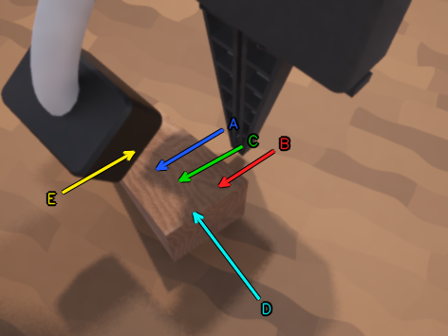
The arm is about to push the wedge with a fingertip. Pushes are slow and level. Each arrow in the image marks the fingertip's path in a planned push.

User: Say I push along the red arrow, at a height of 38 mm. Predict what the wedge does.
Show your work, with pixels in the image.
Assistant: The push goes from (273, 151) to (220, 185).
In the image, it goes mostly left.
The center of mass is at (176, 184). Projected to the push's height, it's at (172, 166).
The push's line passes below the center of mass.
Pushing left, below the center of mass, turns it clockwise.
Answer: It slides, and turns clockwise by about 10° (seen from above).
